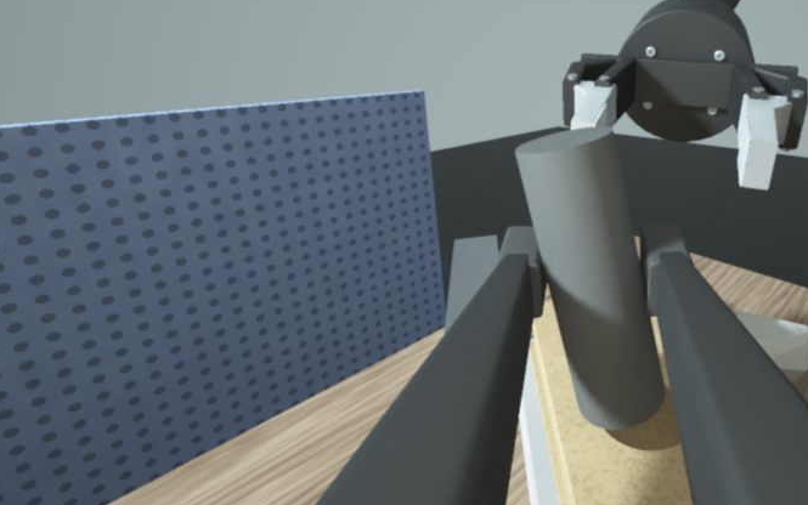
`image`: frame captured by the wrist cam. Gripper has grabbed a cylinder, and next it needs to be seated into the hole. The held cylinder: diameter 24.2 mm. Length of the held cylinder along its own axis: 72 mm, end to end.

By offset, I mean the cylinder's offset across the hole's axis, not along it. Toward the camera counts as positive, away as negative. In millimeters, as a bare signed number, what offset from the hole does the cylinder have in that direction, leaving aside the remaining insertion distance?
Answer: 2
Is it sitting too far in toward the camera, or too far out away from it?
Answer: Too far in toward the camera
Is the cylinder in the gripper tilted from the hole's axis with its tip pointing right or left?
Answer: right
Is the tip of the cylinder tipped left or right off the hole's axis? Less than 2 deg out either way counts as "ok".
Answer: right
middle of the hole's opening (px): (645, 407)
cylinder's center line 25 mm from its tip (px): (602, 311)
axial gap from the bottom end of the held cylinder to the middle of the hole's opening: 6 mm
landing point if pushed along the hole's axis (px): (621, 410)
